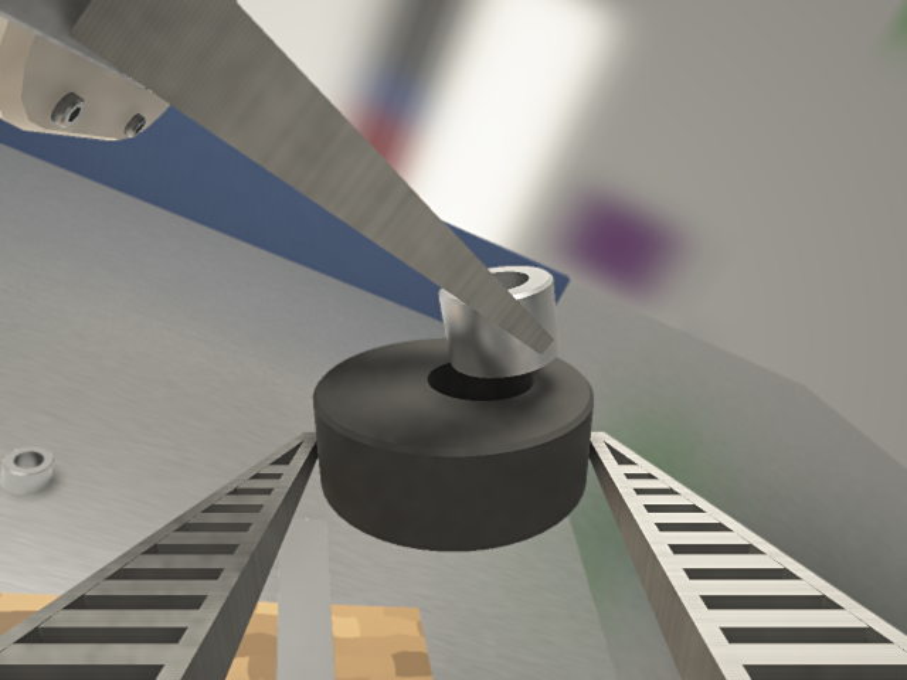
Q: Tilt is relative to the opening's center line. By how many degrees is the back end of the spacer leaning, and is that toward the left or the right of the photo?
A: 9°, toward the left.
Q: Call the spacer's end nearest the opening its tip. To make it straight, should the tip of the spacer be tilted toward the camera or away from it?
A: The tip should be tilted 4° toward the camera.
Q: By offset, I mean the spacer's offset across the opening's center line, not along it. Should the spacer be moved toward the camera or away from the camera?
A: away from the camera
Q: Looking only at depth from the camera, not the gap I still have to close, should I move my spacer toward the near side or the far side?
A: Toward the far side.
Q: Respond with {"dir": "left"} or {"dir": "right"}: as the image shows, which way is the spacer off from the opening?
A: {"dir": "right"}
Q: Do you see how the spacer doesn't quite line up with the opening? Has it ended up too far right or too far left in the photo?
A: It's ended up too far right.
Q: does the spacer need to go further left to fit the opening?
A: yes
